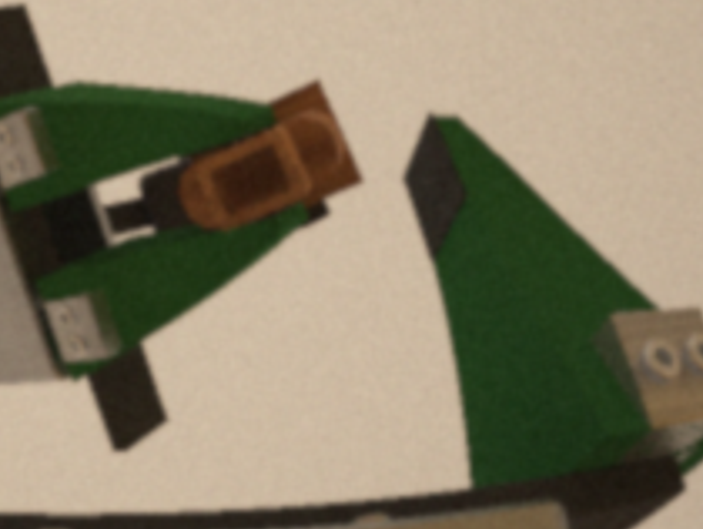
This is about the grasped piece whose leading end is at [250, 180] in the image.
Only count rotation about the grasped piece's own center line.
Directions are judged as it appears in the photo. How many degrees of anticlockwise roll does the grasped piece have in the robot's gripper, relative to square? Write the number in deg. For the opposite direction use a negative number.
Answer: 5.8

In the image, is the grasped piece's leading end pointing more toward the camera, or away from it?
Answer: toward
